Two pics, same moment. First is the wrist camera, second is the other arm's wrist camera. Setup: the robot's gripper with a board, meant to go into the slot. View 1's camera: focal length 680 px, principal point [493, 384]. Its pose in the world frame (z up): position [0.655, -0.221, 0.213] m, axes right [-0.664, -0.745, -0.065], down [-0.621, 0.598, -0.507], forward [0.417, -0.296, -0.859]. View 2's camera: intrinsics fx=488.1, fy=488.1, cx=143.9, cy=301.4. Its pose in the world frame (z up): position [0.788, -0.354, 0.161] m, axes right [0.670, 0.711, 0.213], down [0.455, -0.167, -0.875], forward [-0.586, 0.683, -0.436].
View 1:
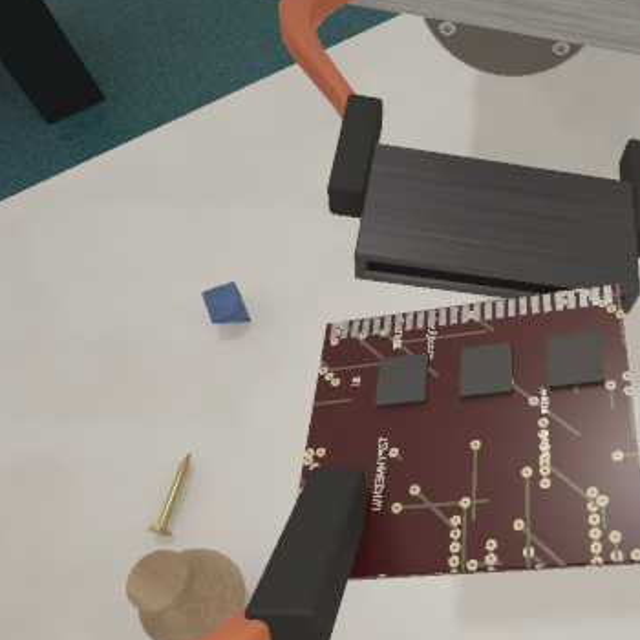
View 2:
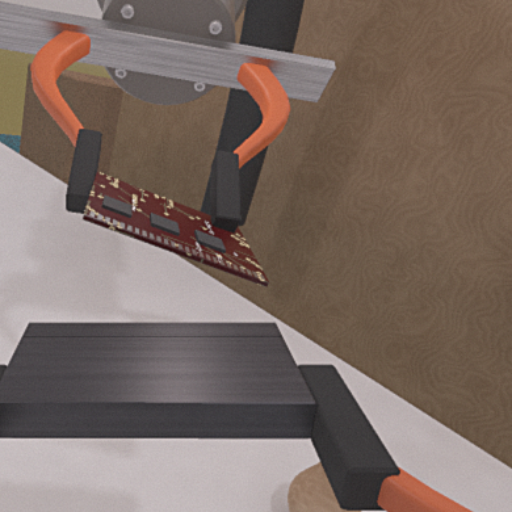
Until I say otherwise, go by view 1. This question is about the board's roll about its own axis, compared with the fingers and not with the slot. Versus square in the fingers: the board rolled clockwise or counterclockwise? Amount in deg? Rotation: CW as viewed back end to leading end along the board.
counterclockwise, 13°
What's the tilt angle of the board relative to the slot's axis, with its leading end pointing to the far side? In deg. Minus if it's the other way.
3
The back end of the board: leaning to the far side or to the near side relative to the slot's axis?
near side
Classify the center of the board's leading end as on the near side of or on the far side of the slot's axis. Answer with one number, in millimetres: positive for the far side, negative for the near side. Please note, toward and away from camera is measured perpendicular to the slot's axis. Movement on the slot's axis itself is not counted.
-16.0
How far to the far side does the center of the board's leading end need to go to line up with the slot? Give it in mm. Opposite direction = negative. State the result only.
16.0
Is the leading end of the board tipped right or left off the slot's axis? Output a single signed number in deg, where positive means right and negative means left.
-2
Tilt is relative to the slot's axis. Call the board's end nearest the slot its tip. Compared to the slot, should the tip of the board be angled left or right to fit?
Right.
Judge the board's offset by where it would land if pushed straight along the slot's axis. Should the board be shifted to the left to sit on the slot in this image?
No
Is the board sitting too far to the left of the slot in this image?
Yes
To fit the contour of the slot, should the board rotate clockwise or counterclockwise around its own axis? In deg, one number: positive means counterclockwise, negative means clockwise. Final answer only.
-22
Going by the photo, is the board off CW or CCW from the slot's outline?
It's off 22° CCW.
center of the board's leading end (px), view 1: [467, 306]
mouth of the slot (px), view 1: [498, 285]
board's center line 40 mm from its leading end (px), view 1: [459, 530]
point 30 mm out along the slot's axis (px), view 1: [491, 416]
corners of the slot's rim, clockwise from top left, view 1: [366, 262], [626, 297], [621, 306], [366, 272]
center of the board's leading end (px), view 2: [179, 252]
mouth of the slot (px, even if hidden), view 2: [151, 337]
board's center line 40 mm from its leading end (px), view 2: [169, 206]
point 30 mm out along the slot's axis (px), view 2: [151, 287]
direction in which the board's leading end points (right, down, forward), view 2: [0.02, 0.47, -0.89]
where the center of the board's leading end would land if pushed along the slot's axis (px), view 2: [183, 277]
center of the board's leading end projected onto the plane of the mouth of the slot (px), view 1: [473, 230]
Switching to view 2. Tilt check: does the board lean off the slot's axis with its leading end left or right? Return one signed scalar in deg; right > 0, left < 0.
1
